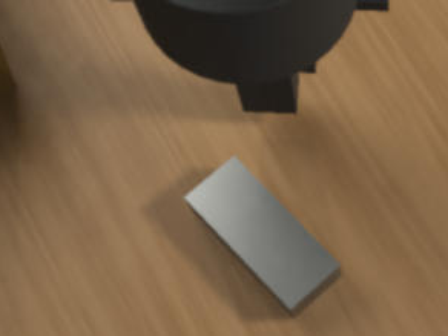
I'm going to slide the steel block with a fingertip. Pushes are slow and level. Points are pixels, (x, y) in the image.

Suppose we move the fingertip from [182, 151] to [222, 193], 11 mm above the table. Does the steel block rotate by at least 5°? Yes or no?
No
